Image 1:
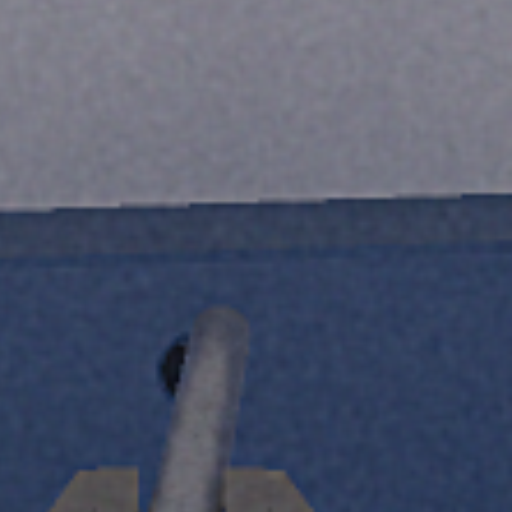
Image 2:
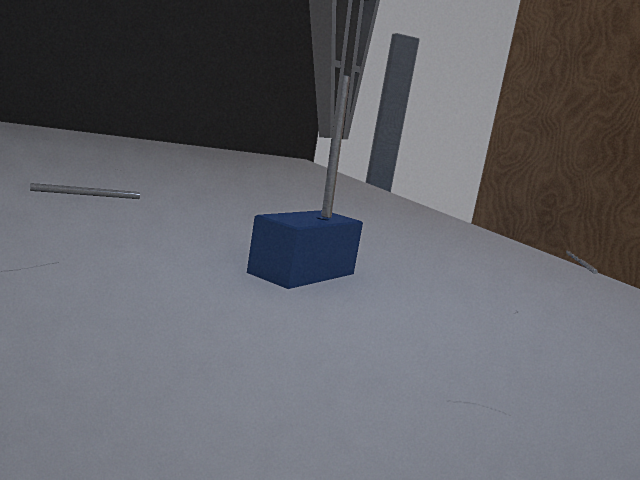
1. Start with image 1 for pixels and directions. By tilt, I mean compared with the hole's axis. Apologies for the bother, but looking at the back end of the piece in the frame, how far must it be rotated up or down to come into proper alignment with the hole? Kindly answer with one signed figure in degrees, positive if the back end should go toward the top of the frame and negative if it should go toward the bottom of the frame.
+5°

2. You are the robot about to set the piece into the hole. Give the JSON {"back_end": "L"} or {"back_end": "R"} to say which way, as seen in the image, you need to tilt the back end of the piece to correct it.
{"back_end": "R"}

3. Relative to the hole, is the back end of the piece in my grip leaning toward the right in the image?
No

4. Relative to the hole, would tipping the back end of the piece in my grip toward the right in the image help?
Yes

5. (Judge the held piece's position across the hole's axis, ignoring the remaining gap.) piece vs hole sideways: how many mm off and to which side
1.8 mm, right

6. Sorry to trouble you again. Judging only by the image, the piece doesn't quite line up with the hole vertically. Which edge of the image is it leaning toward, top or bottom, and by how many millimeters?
Top, 3.2 mm

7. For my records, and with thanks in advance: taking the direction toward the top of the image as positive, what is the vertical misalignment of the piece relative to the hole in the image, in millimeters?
+3.2 mm

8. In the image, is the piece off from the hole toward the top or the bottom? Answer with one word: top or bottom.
top
